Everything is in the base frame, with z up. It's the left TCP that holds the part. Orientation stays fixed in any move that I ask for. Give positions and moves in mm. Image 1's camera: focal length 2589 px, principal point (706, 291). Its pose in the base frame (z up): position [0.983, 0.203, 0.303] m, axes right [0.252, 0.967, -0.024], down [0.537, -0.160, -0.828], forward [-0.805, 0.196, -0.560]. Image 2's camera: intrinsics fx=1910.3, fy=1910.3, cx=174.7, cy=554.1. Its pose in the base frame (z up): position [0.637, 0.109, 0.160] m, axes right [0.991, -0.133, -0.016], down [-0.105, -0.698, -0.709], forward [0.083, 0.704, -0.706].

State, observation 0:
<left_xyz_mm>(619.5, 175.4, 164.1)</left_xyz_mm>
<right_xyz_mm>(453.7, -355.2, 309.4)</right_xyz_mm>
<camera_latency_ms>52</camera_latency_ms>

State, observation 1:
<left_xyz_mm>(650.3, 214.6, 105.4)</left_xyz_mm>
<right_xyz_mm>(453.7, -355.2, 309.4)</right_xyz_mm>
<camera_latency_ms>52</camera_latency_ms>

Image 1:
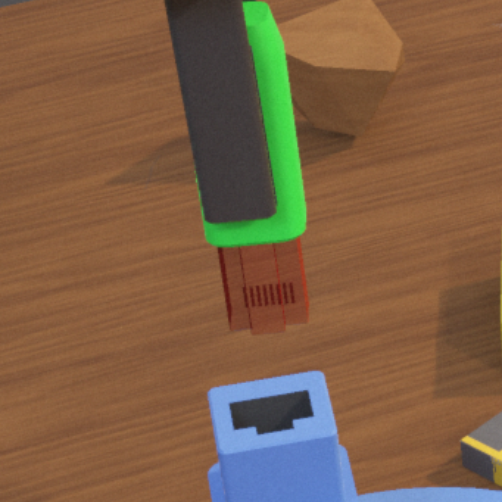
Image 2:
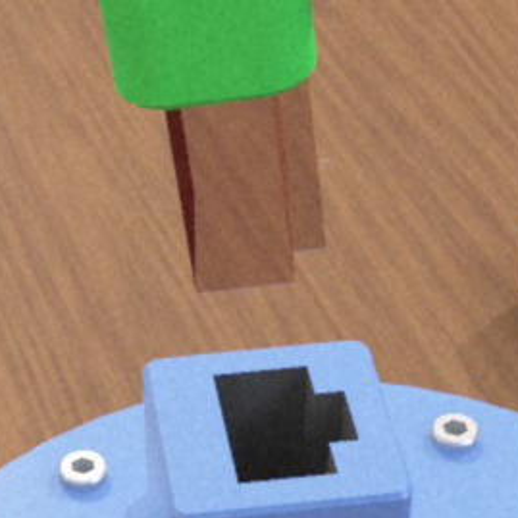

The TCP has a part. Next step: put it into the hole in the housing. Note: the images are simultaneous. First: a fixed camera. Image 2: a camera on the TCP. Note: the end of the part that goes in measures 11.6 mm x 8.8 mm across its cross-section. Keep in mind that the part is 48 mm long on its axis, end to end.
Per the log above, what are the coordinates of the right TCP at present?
(453.7, -355.2, 309.4)
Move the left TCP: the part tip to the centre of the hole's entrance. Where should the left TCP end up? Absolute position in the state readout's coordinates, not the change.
(652.4, 212.7, 90.1)
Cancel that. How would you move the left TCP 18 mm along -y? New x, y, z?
(650.3, 196.6, 105.4)
